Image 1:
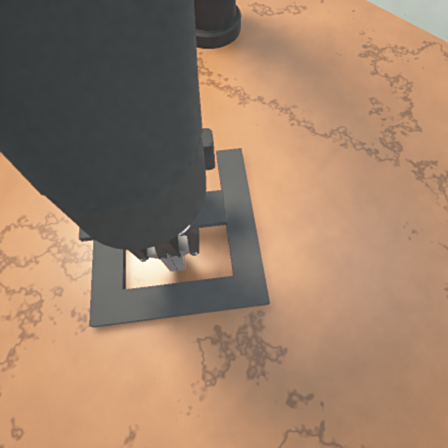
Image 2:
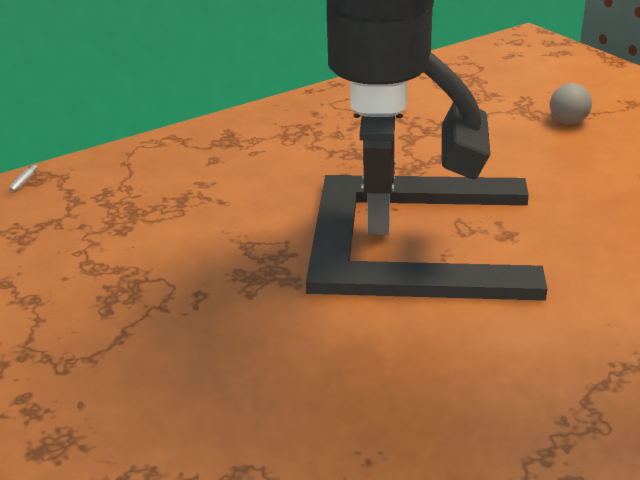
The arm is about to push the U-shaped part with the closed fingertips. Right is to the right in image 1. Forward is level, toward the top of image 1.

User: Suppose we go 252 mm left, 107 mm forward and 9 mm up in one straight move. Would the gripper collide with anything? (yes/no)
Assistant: yes
